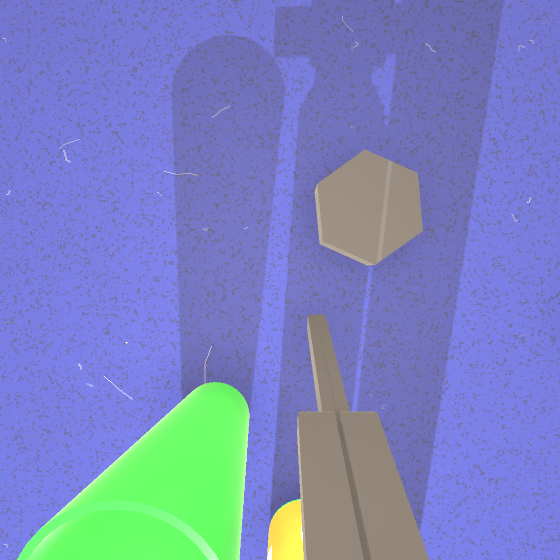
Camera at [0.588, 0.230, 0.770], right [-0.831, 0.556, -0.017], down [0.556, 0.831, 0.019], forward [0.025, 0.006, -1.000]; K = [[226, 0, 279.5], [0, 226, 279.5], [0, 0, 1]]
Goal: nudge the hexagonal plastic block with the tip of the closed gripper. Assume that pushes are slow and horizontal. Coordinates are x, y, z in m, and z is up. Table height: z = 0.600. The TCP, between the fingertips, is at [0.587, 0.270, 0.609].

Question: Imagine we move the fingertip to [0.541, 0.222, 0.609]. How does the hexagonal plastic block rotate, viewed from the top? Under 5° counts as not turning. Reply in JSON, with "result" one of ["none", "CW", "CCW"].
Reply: {"result": "CW"}

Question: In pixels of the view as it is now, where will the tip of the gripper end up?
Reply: [333, 228]

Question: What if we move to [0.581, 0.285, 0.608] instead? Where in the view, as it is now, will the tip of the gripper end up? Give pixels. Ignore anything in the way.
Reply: [335, 333]

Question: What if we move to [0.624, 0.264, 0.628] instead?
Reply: [267, 352]

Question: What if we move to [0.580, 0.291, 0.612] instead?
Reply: [342, 341]

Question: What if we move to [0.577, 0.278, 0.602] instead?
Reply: [332, 320]

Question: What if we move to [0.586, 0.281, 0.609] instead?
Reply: [326, 332]

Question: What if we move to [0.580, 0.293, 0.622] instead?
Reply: [347, 348]
